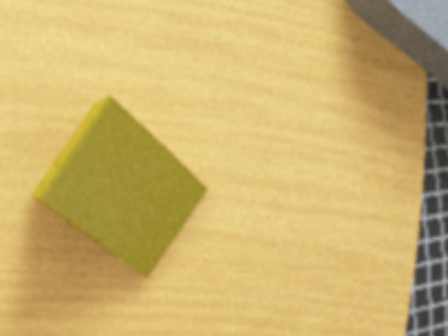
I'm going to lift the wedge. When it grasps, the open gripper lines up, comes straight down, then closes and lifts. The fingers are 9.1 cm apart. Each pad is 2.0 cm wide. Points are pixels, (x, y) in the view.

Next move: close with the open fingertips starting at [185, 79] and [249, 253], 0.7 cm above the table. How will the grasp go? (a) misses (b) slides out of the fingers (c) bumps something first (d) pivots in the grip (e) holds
a
